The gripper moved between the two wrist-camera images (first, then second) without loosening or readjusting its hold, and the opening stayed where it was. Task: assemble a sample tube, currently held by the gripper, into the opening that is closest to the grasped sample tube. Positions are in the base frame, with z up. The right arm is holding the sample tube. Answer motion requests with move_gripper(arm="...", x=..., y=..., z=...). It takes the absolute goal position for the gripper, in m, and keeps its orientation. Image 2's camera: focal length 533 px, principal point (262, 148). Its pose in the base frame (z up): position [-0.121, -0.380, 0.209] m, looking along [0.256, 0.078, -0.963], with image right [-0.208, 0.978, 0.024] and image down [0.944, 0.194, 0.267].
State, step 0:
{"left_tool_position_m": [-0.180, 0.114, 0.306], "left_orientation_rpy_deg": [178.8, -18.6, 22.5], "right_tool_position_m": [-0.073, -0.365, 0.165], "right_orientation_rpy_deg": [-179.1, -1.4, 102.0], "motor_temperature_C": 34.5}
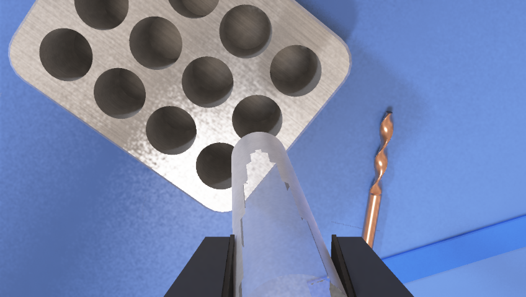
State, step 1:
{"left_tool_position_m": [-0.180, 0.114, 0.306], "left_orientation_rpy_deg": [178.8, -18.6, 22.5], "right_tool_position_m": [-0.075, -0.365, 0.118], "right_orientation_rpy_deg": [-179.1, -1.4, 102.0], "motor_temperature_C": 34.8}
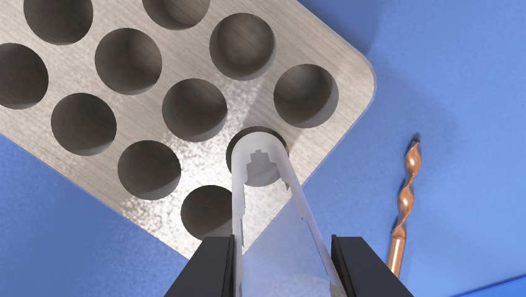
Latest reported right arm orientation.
[-179.1, -1.4, 102.0]
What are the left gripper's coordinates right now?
[-0.180, 0.114, 0.306]
